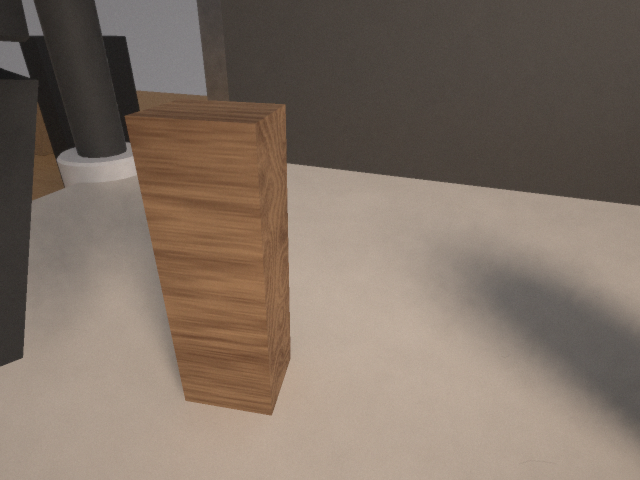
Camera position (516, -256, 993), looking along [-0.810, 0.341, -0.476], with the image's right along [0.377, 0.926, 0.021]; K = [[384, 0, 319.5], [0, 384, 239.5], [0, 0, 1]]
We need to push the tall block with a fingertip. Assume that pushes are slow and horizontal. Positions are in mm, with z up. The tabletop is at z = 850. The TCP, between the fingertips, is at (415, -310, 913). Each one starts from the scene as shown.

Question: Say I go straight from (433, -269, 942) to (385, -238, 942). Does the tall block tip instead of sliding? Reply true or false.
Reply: true

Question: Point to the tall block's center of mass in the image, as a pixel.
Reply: (229, 269)

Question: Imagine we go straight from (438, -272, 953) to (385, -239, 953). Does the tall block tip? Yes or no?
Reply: Yes
